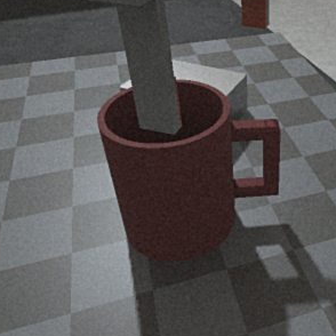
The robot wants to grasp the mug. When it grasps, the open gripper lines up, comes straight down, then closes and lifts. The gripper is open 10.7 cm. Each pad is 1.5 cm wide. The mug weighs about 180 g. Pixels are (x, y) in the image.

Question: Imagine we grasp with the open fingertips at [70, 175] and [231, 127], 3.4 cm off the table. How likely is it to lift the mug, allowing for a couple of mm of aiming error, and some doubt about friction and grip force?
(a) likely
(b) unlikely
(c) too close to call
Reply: b
